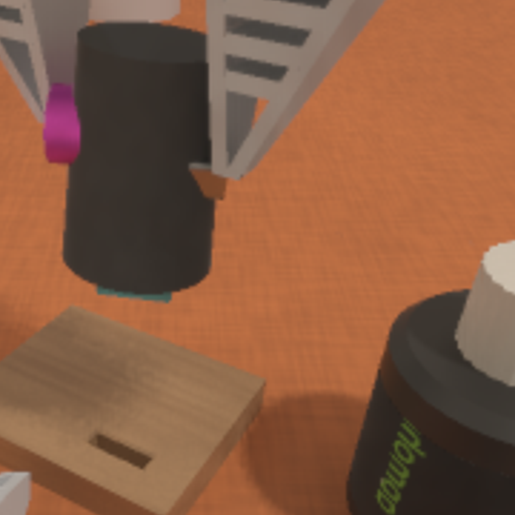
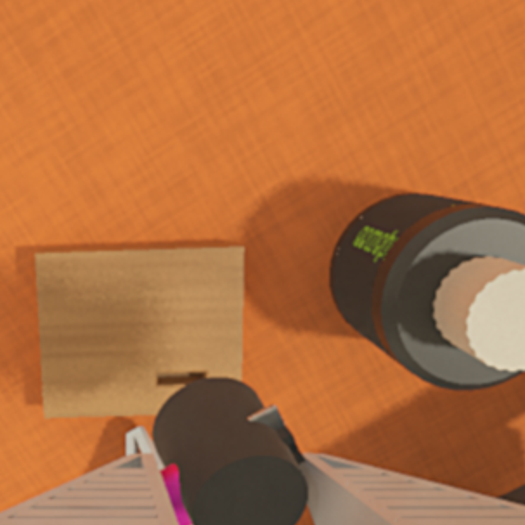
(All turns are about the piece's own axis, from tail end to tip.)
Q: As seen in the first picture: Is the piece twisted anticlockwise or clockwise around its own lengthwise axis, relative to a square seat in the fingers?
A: anticlockwise
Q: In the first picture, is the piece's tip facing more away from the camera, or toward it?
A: away
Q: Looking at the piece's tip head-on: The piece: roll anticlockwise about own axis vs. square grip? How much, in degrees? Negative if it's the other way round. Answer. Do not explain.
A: -27.5
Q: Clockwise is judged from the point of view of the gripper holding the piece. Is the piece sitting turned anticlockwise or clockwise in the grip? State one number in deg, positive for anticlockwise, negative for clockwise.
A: 27.5
